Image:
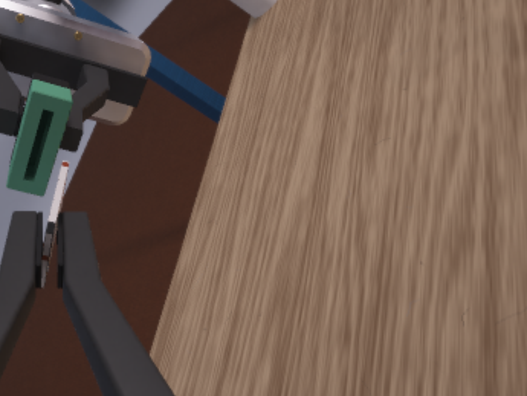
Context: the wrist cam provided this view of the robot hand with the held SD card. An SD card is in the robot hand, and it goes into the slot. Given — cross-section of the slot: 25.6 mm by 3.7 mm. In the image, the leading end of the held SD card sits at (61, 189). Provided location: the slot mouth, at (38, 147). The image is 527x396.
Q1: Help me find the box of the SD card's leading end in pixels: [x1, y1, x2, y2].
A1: [54, 160, 69, 215]
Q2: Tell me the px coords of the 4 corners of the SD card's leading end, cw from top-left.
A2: (62, 160), (69, 161), (60, 215), (54, 213)
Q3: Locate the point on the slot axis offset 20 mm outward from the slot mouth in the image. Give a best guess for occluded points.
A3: (37, 173)
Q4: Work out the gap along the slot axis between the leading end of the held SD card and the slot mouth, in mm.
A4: 4.2 mm
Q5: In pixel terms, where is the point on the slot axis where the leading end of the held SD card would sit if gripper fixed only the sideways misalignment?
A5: (38, 152)
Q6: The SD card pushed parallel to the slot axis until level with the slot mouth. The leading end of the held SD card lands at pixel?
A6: (61, 183)
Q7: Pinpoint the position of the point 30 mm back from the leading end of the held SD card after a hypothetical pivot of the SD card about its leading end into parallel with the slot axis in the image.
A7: (65, 239)
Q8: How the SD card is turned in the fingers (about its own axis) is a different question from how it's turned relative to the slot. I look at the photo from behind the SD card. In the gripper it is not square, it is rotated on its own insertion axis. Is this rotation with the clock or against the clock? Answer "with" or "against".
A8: with
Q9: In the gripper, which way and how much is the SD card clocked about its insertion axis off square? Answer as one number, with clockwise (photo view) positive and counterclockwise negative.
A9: 6°
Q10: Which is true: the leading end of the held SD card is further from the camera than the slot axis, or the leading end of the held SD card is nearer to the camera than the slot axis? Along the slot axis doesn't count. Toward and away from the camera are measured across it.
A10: Further
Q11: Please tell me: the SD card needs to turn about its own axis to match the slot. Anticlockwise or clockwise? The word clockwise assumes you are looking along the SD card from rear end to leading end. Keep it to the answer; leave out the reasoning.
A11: Clockwise
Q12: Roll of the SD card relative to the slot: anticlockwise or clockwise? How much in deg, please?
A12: Anticlockwise, 9 deg
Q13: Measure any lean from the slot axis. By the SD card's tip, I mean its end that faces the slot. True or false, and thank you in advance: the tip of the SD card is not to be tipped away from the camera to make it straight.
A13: False
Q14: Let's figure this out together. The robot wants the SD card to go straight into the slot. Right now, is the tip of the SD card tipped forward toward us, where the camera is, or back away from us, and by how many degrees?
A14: Forward toward us, 13 degrees.
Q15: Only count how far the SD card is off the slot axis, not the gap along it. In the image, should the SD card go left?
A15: Yes
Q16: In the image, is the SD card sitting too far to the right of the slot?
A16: Yes
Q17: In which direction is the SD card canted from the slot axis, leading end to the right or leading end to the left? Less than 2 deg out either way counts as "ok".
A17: Right
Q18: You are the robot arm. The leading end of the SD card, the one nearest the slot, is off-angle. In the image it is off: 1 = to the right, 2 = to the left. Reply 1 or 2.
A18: 1
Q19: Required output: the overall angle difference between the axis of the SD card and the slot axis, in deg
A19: 16 deg
